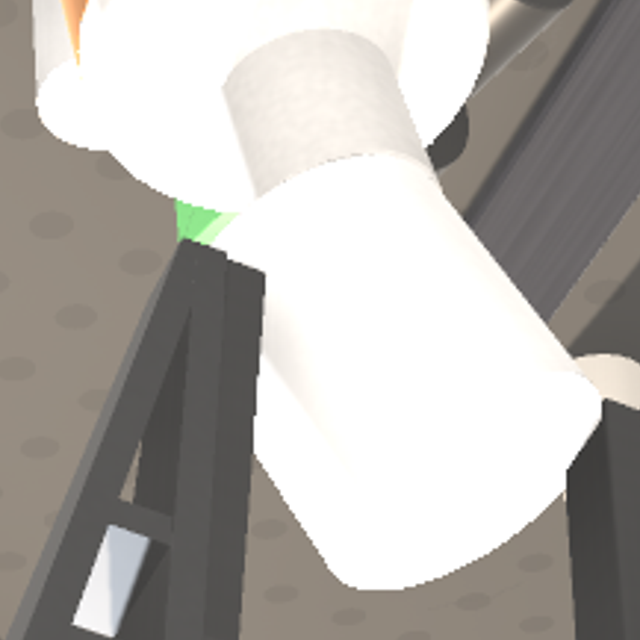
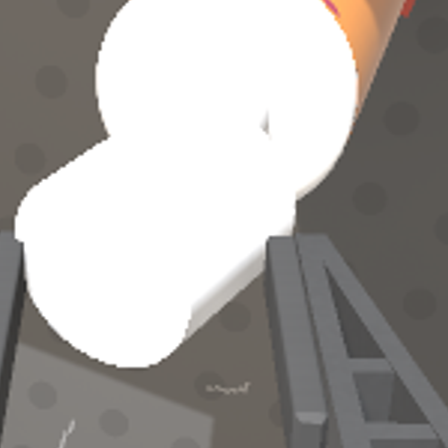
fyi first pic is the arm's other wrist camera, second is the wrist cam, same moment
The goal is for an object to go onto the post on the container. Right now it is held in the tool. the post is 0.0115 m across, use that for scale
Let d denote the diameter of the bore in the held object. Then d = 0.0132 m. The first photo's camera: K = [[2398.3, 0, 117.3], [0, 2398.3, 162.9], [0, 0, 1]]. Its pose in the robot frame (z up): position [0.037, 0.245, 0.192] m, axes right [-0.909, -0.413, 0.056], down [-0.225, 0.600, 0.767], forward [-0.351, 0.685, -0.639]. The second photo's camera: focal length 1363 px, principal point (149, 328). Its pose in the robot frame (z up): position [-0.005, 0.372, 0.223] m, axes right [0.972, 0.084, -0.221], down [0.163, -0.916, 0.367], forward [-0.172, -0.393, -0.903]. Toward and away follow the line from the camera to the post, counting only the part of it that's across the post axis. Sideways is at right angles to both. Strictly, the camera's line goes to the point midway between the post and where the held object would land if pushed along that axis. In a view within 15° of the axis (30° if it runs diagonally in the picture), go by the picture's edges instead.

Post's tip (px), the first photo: (349, 224)
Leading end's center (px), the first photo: (307, 262)
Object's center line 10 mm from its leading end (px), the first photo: (397, 388)
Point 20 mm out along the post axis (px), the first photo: (442, 482)
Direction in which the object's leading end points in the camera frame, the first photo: [-0.44, -0.66, 0.61]
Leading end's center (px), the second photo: (211, 187)
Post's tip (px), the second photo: (180, 162)
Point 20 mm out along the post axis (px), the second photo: (113, 267)
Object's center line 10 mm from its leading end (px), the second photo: (148, 235)
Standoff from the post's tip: 4.1 mm
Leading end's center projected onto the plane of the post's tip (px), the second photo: (222, 168)
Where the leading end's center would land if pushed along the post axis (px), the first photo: (291, 213)
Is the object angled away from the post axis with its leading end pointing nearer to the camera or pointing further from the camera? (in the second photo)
Nearer
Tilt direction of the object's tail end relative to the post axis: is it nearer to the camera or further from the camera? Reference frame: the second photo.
Further
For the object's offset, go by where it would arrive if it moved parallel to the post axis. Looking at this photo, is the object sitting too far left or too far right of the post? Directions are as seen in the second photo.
It's sitting too far right.
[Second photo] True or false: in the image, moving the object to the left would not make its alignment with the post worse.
True
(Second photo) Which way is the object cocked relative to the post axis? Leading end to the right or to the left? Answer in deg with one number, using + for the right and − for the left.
14
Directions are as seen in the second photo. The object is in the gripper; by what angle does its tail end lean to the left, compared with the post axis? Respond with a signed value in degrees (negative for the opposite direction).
14
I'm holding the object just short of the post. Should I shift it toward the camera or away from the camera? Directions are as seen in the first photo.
I should shift it away from the camera.
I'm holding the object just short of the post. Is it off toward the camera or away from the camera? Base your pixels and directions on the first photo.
It's off toward the camera.
